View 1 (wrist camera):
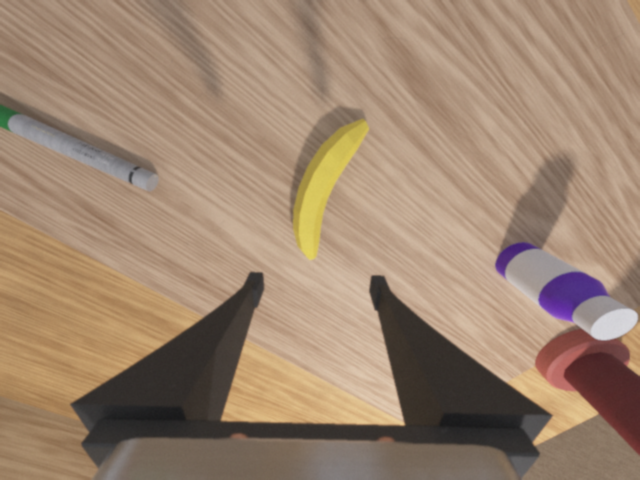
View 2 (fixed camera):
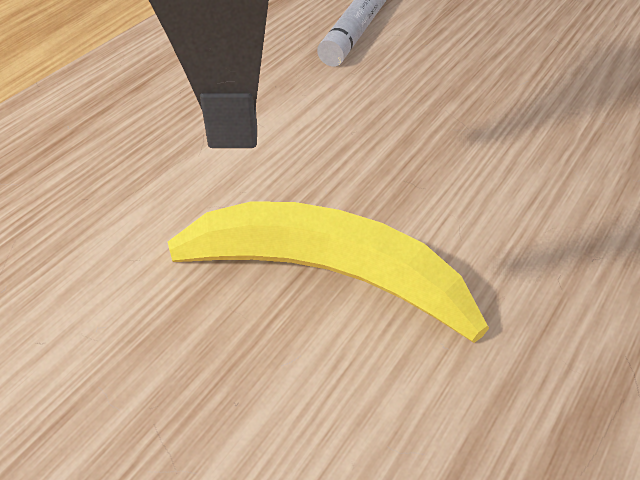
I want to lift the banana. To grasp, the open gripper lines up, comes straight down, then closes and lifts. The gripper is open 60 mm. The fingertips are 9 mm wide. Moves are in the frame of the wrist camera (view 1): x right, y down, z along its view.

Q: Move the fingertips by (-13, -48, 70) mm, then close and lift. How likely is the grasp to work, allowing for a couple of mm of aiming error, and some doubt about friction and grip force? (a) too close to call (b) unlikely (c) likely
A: a
